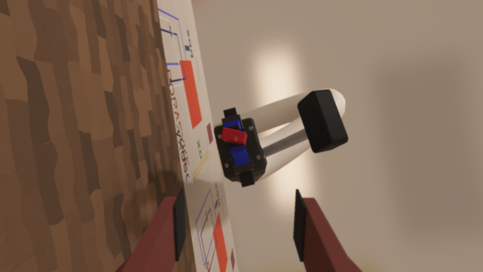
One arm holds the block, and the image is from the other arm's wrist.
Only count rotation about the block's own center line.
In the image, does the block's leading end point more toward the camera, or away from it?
toward

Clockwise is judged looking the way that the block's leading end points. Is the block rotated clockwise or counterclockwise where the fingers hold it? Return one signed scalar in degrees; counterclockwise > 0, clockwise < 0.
26.6

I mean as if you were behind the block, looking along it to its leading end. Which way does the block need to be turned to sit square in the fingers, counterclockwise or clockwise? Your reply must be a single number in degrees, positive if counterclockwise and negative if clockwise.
-26.6
